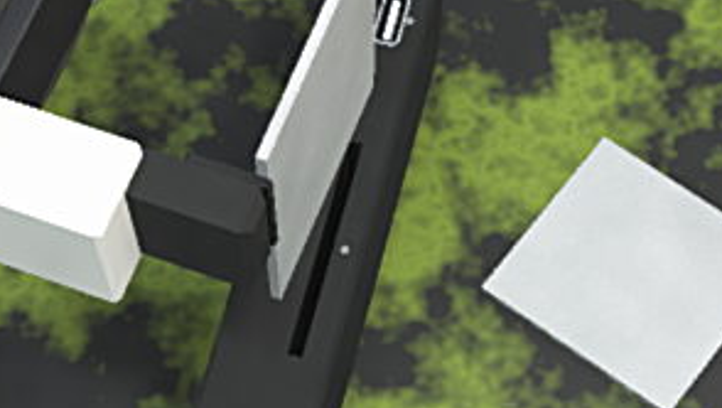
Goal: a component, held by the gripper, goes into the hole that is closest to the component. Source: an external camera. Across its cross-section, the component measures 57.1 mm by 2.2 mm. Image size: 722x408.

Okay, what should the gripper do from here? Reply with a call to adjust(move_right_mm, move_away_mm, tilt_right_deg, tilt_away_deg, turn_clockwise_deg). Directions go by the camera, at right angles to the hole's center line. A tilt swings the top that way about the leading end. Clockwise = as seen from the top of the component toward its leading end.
adjust(0.1, 0.0, 0, 0, -7)
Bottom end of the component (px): [323, 188]
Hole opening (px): [326, 246]
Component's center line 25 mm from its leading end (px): [321, 129]
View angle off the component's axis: 29 degrees
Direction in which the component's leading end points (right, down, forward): [0.03, 0.33, 0.94]
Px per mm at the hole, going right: 4.2
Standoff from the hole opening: 28.2 mm
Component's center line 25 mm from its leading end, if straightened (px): [321, 129]
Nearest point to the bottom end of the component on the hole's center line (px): [324, 188]
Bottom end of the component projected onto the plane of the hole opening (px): [325, 246]
